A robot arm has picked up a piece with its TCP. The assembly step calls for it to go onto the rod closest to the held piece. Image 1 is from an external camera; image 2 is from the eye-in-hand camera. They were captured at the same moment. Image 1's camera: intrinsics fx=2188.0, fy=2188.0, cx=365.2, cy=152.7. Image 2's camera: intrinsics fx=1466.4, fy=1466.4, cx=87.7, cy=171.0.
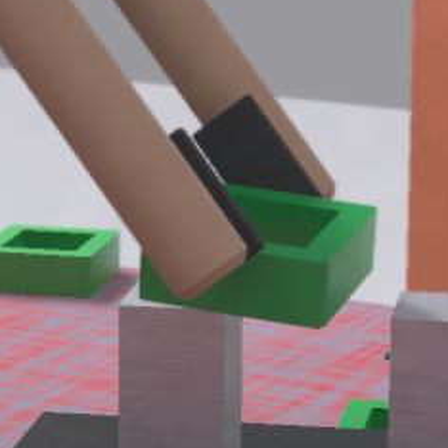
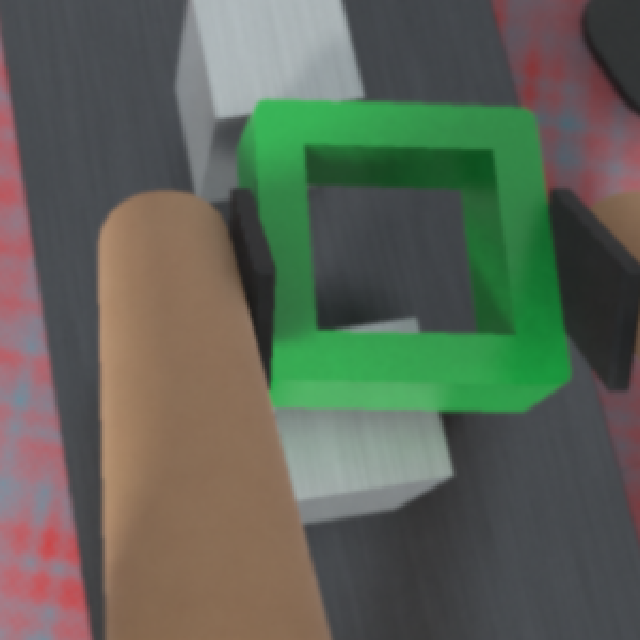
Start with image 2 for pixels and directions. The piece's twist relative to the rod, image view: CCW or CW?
CW

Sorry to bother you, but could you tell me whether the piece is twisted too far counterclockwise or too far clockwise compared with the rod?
Clockwise

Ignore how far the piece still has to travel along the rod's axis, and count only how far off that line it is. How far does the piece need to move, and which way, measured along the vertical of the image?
14.3 mm toward the bottom

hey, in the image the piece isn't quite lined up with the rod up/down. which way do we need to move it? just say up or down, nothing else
down

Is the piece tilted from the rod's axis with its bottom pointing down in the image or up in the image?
down

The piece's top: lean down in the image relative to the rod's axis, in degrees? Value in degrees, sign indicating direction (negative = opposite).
-4
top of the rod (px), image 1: (182, 294)
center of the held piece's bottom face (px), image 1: (258, 284)
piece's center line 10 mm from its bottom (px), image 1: (262, 226)
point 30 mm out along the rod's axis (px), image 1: (182, 117)
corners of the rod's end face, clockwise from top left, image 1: (140, 278), (243, 283), (225, 310), (118, 305)
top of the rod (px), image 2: (355, 407)
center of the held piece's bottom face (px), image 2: (379, 272)
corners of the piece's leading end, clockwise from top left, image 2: (235, 141), (499, 149), (532, 412), (247, 407)
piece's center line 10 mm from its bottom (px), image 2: (404, 240)
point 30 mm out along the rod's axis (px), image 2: (412, 348)
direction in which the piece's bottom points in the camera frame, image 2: [-0.08, 0.40, 0.91]
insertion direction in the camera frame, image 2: [0.00, 0.33, 0.94]
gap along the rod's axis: 3.7 mm
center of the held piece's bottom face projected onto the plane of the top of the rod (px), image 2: (373, 281)
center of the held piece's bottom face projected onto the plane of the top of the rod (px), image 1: (258, 305)

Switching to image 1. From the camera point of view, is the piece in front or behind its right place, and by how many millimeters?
In front, 7.3 mm
